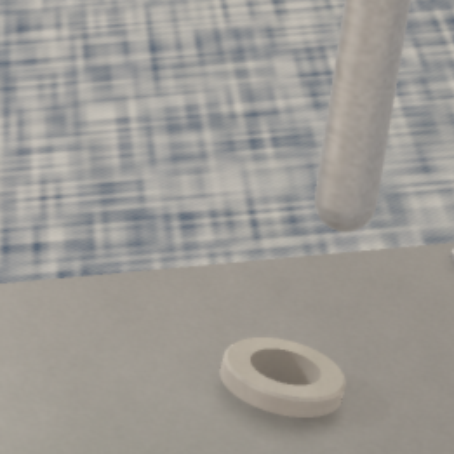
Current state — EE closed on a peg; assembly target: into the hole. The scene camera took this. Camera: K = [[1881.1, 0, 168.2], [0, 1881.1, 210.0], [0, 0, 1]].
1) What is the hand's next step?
Tilt the peg's tail end 5 degrees right and 5 degrees closer to the camera, pivoting on its tip. Move the peg 2.4 mm left and 2.8 mm farther from the camera. Then slide it straight in.
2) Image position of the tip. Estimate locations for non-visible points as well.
[341, 229]
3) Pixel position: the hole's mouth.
[285, 366]
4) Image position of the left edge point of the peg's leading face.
[327, 227]
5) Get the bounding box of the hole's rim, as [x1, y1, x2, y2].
[250, 348, 321, 385]
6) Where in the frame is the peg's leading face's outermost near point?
[339, 234]
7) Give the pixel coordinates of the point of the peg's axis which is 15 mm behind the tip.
[359, 112]
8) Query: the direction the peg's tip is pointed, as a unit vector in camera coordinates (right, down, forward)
[-0.12, 0.95, 0.29]
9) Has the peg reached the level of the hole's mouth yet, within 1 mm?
no
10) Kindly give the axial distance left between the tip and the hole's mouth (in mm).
21.5
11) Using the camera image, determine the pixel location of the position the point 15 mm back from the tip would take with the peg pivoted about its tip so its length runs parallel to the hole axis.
[370, 117]
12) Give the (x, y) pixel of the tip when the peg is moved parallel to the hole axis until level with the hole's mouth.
[301, 380]
